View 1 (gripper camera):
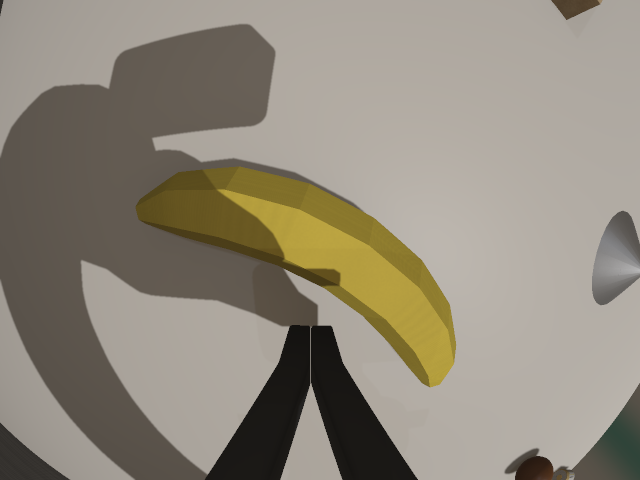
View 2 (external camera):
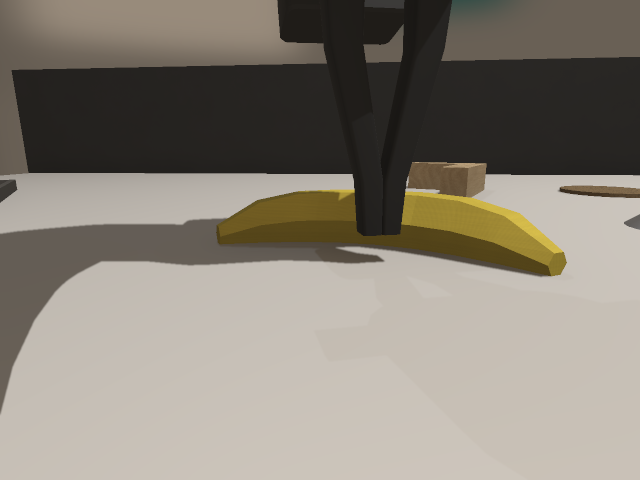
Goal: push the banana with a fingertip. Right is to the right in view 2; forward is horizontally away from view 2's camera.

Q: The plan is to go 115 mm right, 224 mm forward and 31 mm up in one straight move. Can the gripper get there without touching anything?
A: No
